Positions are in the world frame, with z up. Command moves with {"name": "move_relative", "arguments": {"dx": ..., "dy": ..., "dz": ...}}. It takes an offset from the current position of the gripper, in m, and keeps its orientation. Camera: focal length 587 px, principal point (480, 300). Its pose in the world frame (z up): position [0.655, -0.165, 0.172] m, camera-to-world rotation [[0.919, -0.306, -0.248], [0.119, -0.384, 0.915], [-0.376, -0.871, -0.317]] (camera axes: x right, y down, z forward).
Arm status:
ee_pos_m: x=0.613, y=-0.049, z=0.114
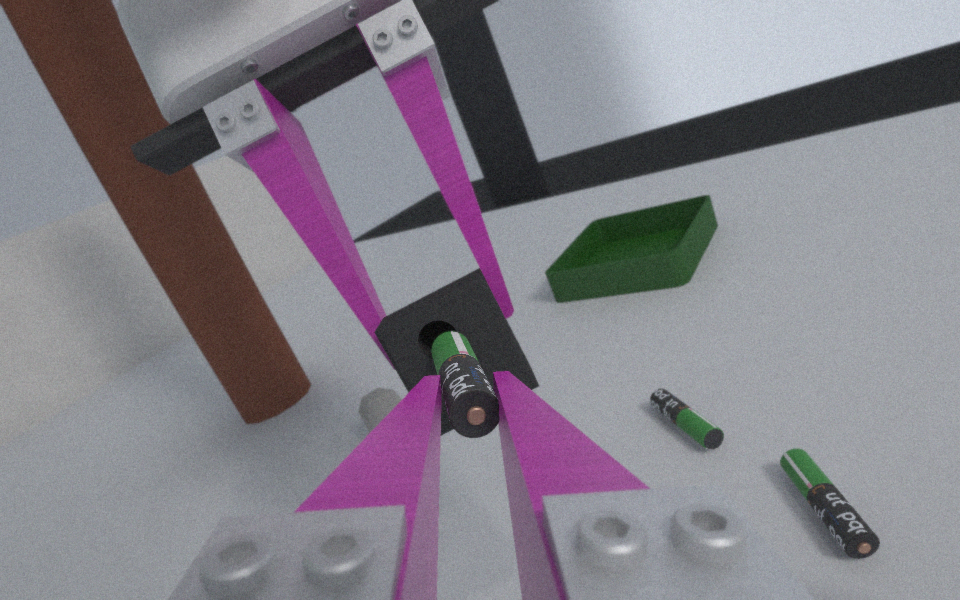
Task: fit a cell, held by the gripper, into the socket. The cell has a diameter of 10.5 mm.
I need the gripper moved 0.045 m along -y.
{"name": "move_relative", "arguments": {"dx": 0.000, "dy": -0.045, "dz": 0.000}}

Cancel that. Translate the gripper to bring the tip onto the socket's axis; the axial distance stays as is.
{"name": "move_relative", "arguments": {"dx": -0.002, "dy": 0.000, "dz": 0.003}}
